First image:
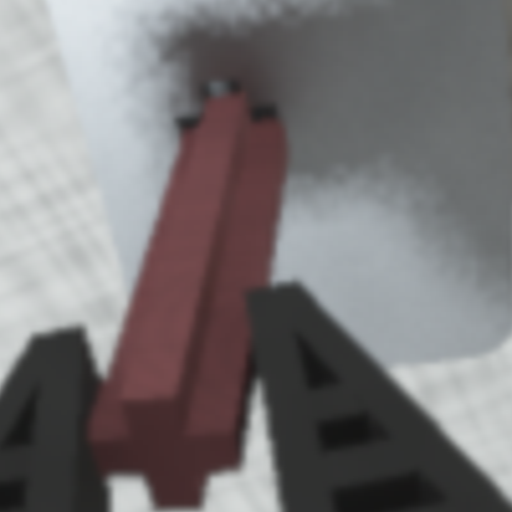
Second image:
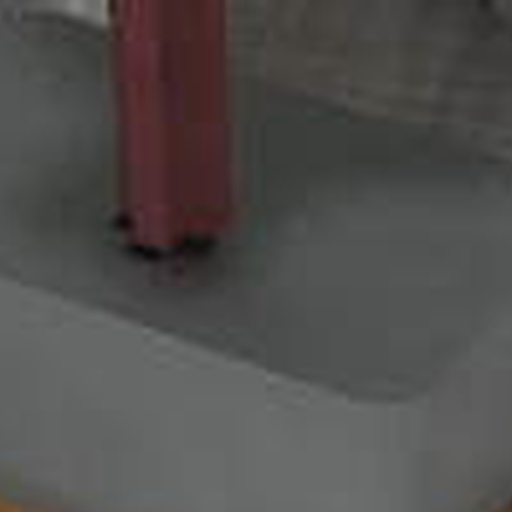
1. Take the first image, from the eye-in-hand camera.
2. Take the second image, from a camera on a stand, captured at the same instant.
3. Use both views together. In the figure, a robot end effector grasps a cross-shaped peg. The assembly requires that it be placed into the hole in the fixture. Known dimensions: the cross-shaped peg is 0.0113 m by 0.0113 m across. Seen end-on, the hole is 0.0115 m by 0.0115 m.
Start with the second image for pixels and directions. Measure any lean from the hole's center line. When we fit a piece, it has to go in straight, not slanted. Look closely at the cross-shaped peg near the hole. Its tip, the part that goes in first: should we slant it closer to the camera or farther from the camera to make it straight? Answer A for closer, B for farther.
A
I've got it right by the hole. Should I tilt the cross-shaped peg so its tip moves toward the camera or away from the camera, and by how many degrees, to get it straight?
Tip toward the camera, 2.1°
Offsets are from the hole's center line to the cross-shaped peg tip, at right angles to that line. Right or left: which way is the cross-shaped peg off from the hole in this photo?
It's off to the right.
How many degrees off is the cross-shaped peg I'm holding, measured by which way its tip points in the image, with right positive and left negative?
4.3°
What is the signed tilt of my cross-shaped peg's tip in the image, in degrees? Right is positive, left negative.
4.3°
